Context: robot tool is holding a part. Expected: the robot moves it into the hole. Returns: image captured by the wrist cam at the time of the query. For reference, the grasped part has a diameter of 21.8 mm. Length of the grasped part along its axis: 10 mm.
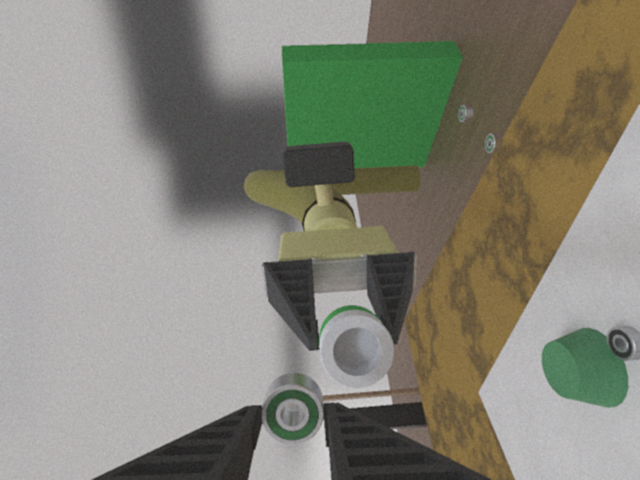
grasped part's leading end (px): (293, 401)
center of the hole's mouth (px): (357, 351)
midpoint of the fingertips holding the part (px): (292, 413)
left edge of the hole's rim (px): (333, 354)
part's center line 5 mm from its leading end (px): (293, 408)
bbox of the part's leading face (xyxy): [264, 372, 322, 428]
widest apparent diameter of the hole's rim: 49 px
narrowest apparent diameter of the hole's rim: 48 px
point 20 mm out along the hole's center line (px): (363, 368)
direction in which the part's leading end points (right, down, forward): [-0.02, -0.08, 1.00]
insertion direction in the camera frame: [-0.02, -0.02, 1.00]
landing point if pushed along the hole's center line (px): (296, 372)
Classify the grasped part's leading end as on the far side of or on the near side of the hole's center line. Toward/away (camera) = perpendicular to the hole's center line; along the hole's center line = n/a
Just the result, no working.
far side
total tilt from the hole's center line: 3 degrees
